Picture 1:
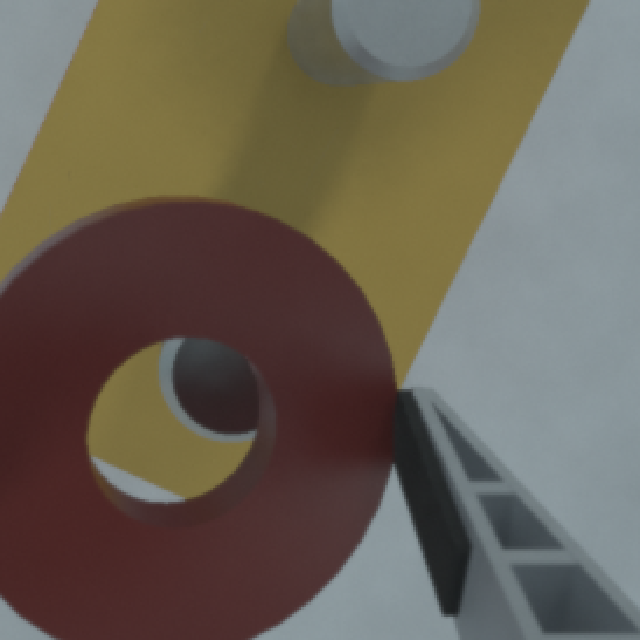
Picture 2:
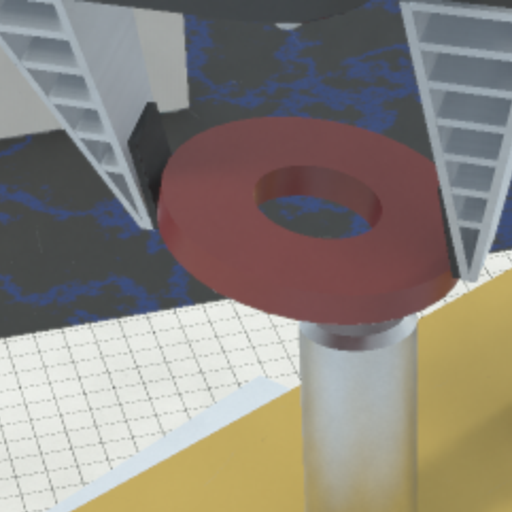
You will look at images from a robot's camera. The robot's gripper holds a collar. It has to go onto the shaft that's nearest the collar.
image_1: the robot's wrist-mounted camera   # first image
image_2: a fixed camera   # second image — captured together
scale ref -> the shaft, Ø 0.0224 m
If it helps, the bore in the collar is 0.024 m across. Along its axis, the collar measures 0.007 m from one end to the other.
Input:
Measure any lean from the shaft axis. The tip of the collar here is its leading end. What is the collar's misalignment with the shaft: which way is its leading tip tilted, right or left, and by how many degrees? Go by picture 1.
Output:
Left, 12 degrees
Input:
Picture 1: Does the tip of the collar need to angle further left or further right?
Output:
Further right
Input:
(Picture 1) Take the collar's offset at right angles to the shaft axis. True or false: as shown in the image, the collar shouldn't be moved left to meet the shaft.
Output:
True
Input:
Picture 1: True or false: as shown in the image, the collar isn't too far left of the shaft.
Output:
False
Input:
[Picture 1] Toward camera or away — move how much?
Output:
1 mm away from the camera.
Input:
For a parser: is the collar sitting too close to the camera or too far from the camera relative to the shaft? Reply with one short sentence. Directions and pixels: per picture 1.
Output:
It is too close to the camera.
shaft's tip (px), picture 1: [232, 375]
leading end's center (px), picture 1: [173, 413]
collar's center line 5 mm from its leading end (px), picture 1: [181, 427]
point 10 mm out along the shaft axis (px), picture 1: [237, 400]
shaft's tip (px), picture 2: [357, 310]
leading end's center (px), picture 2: [311, 232]
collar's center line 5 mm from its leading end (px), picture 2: [316, 209]
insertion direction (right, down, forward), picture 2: [0.08, 0.80, 0.59]
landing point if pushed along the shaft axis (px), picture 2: [313, 301]
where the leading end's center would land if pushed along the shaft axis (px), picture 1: [173, 374]
